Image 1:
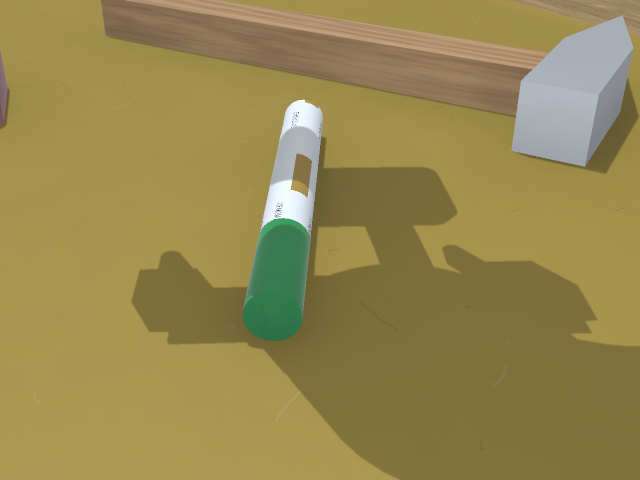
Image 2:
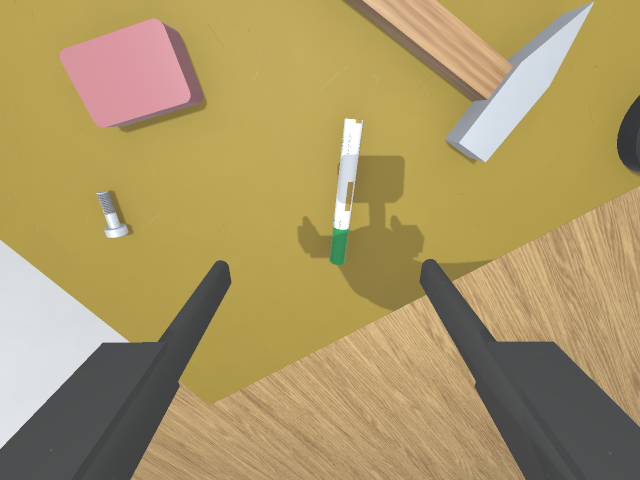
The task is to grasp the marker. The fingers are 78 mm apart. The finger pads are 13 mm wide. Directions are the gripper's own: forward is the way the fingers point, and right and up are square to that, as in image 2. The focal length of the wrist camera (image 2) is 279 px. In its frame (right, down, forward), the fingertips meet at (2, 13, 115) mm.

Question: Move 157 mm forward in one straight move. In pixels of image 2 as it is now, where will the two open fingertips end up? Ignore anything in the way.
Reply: (282, 184) and (366, 183)

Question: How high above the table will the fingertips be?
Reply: 15 mm

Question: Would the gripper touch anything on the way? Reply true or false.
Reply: false

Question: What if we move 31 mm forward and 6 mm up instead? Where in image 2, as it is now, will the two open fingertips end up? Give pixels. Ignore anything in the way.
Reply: (247, 231) and (401, 229)

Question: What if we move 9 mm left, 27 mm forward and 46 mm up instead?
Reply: (213, 150) and (394, 148)

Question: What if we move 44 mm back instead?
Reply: (181, 357) and (472, 357)

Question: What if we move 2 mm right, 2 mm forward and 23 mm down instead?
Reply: (242, 314) and (415, 313)

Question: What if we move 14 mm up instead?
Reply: (226, 242) and (424, 241)

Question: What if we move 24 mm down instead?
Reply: (238, 319) and (412, 318)

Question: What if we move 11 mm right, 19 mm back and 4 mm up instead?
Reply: (243, 291) and (469, 290)

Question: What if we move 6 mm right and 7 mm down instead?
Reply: (246, 286) and (431, 285)
